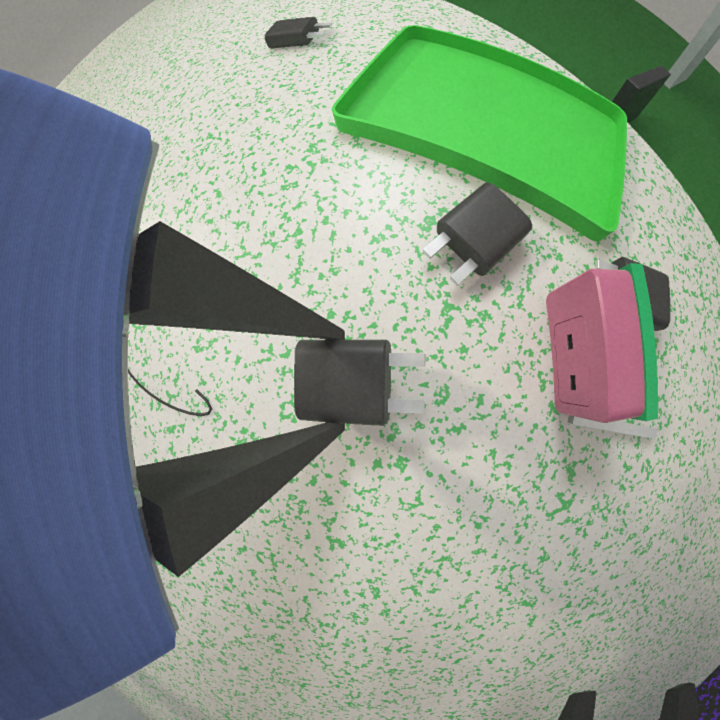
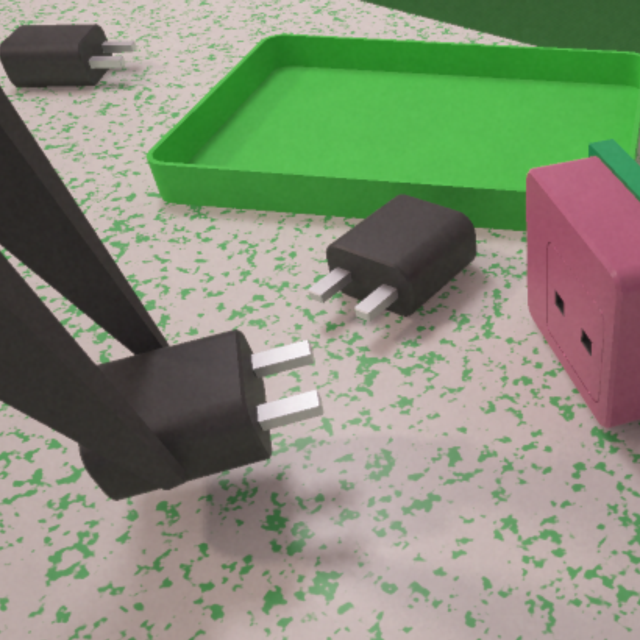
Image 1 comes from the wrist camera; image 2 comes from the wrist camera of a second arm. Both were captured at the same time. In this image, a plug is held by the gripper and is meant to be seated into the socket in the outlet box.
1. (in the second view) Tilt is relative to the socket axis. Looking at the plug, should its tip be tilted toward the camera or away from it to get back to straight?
away
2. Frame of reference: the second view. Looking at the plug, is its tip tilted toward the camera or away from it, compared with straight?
toward
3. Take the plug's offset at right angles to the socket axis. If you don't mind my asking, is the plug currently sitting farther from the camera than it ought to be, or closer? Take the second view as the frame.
closer
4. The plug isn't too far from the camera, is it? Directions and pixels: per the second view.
No, it isn't.
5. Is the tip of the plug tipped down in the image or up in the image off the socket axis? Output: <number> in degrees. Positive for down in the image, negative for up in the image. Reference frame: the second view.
-1
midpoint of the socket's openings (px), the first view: [571, 362]
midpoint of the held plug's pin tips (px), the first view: [425, 383]
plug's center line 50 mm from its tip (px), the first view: [324, 380]
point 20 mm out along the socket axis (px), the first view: [540, 364]
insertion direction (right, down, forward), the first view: [0.99, -0.07, -0.12]
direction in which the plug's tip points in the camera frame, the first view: [0.97, 0.02, -0.22]
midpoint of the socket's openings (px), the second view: [572, 322]
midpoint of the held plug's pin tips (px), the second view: [316, 376]
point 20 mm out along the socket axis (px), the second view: [514, 336]
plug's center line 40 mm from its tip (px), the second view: [178, 412]
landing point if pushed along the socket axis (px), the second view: [579, 312]
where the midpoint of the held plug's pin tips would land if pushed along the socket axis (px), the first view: [578, 370]
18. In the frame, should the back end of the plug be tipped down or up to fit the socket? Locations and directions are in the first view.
down
